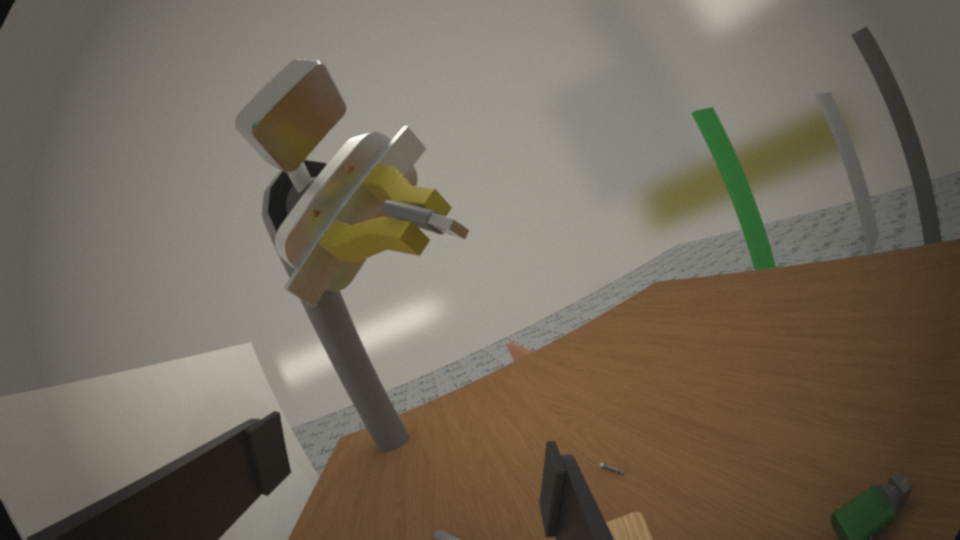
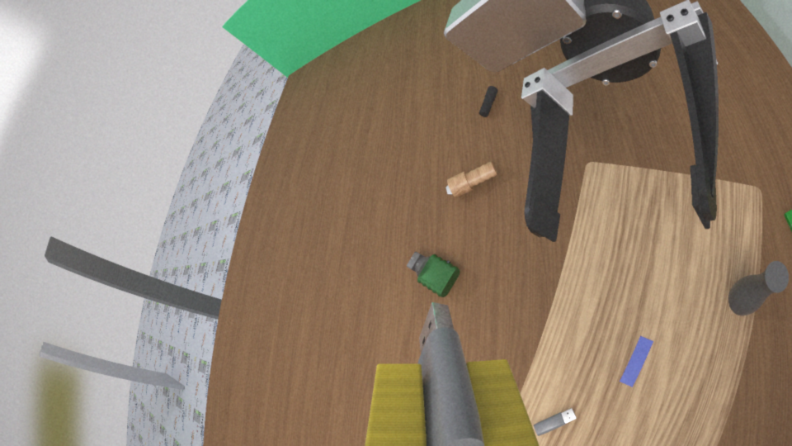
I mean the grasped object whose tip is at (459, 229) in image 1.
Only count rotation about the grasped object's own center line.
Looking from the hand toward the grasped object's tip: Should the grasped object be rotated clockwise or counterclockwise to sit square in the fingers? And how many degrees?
counterclockwise, 14°

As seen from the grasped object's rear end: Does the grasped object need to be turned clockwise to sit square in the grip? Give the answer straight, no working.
no

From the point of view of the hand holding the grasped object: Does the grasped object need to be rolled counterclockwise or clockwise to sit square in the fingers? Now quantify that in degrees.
counterclockwise, 14°
